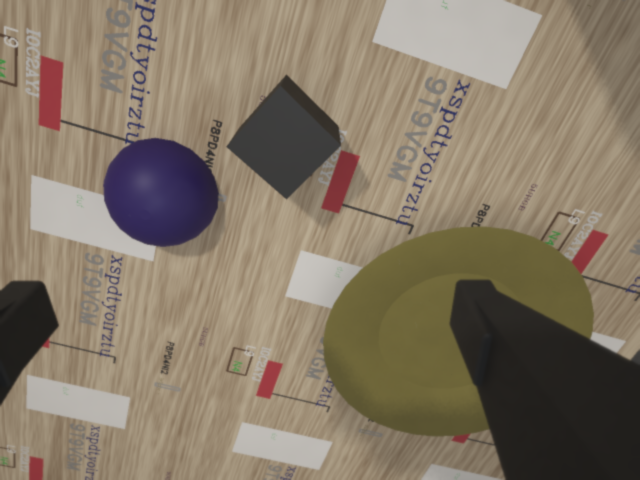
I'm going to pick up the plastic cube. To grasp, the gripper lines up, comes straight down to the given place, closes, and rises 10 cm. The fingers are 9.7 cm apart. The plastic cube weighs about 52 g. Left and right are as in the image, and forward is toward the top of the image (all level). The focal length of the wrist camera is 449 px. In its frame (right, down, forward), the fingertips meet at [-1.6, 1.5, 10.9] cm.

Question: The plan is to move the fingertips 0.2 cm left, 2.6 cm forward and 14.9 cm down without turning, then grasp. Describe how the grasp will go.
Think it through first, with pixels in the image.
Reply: Open fingertips: [190, 90] and [380, 89]
Their height above the table: 0.9 cm
Way in: clear.
The fingers overlap it by 3.0 cm from their tips.
They meet a corner or a slope.
That's too steep for friction to hold.
Answer: It slips out as the fingers close.
